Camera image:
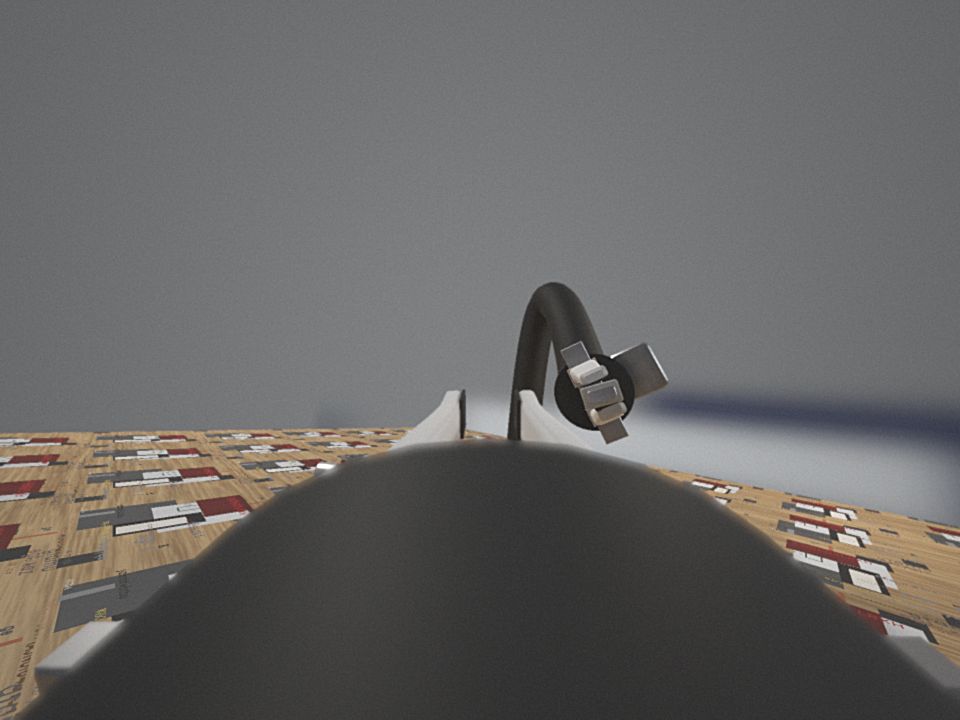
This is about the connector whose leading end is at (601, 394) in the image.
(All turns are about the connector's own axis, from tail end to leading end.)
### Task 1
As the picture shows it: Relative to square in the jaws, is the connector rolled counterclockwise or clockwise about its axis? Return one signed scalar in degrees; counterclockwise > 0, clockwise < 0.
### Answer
-8.4

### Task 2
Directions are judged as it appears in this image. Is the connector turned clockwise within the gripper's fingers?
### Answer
yes

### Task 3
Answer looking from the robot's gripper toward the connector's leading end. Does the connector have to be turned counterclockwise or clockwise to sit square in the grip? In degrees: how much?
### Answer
clockwise, 8.4 degrees

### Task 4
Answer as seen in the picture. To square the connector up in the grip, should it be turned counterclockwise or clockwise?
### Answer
counterclockwise
